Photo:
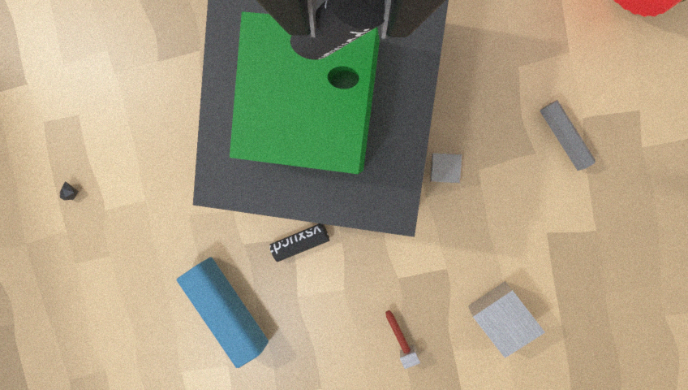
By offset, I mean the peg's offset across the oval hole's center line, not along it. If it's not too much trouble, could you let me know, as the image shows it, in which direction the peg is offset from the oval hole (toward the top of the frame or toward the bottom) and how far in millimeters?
Toward the top of the frame, 1.3 mm

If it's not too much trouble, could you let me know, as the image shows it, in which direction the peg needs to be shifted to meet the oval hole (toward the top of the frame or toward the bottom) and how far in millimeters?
Toward the bottom of the frame, 1.3 mm

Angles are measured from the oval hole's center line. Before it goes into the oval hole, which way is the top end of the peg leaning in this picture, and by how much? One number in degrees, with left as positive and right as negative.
-27.3°

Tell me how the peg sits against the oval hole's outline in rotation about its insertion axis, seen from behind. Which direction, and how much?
Counterclockwise, 3.1 degrees

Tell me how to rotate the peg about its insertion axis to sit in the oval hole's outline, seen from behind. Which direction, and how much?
Clockwise, 3.1 degrees

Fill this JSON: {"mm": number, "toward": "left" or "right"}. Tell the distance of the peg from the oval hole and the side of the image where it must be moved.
{"mm": 2.9, "toward": "right"}

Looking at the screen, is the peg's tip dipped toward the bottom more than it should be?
No

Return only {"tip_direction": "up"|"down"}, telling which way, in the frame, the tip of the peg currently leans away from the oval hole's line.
{"tip_direction": "up"}
